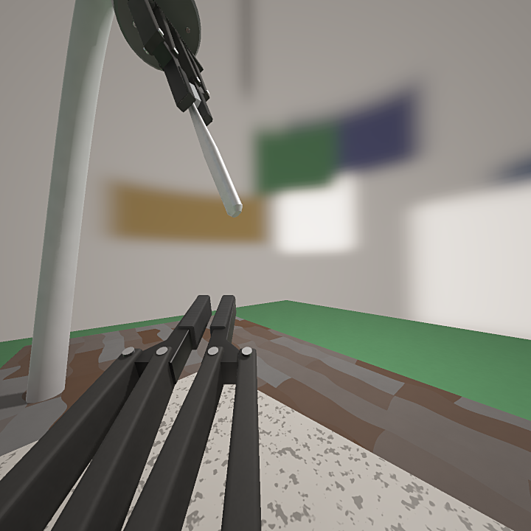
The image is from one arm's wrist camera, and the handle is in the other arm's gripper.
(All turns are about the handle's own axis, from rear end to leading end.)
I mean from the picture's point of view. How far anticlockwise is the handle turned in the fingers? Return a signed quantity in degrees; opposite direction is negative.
+19
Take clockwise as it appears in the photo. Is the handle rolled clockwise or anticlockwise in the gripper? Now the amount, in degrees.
19 degrees anticlockwise
